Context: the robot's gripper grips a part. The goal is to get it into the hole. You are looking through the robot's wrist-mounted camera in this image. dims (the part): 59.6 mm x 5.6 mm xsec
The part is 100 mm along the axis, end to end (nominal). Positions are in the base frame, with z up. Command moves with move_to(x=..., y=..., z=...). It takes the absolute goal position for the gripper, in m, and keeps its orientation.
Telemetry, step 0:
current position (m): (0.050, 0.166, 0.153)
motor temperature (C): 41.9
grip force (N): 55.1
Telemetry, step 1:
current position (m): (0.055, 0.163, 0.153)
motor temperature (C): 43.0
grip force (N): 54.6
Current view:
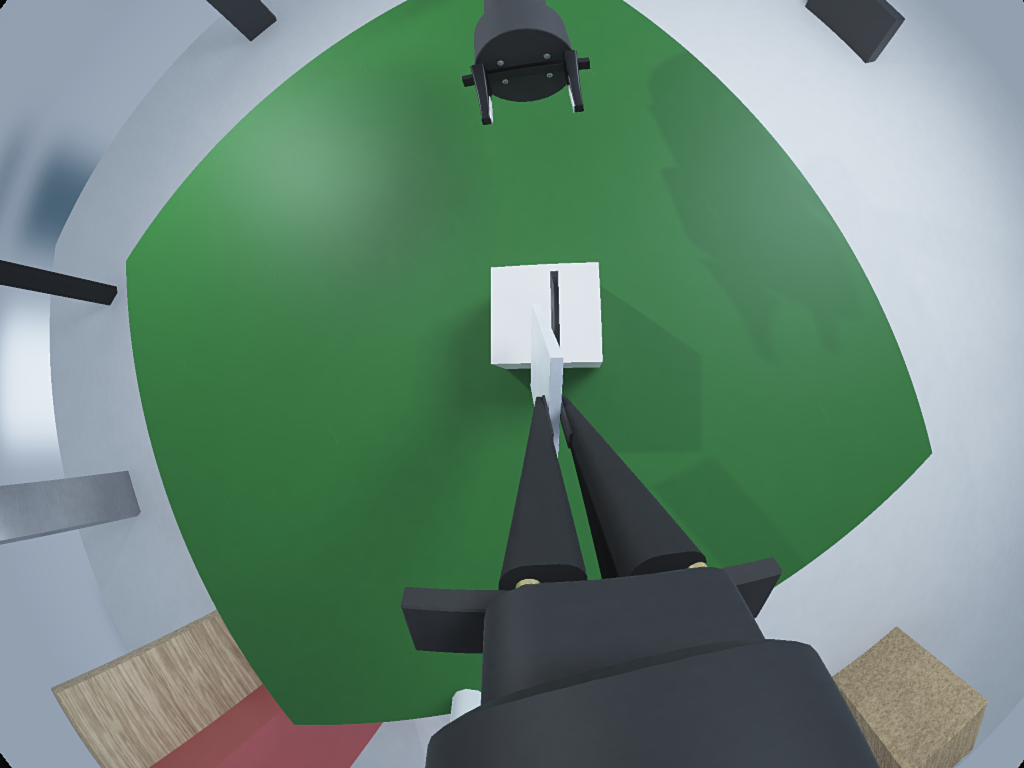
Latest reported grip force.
54.6 N
